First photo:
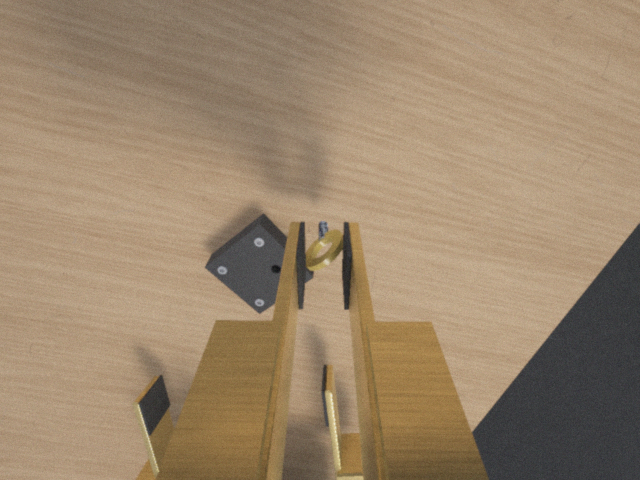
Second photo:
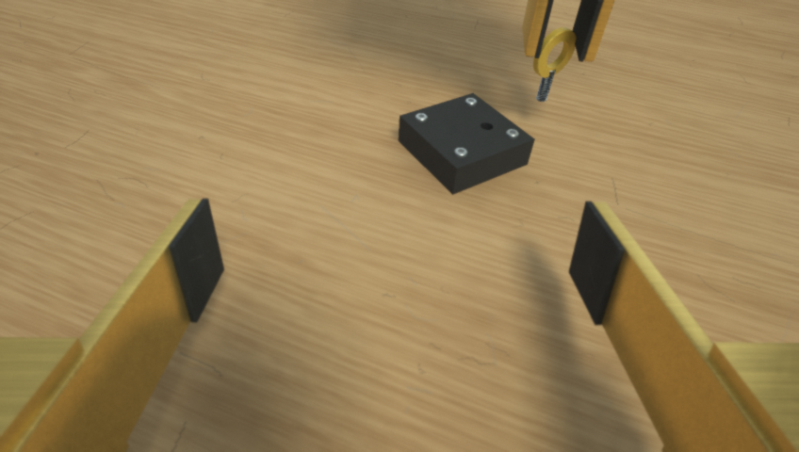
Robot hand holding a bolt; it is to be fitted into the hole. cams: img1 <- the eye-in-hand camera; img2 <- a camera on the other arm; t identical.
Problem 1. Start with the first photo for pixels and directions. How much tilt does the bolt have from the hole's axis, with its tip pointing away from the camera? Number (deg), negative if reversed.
-2

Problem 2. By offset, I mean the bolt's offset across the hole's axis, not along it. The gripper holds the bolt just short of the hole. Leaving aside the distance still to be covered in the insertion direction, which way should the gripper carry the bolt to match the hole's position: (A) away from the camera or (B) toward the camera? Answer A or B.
A

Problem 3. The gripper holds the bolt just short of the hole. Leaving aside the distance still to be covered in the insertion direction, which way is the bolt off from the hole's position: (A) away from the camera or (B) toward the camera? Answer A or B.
B
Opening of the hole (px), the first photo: (275, 269)
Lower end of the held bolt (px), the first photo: (323, 224)
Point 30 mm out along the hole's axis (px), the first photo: (266, 316)
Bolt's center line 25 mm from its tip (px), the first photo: (324, 260)
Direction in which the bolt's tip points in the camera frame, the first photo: [-0.02, -0.52, 0.85]
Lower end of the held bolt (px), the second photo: (541, 99)
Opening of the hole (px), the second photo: (486, 126)
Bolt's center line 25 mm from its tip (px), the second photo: (560, 34)
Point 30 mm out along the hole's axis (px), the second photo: (504, 41)
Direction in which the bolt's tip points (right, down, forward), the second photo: [-0.04, 0.67, 0.74]
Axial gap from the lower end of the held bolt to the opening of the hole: 0.2 mm
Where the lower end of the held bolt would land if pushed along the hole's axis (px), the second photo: (541, 99)
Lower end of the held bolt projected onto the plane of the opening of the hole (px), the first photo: (323, 224)
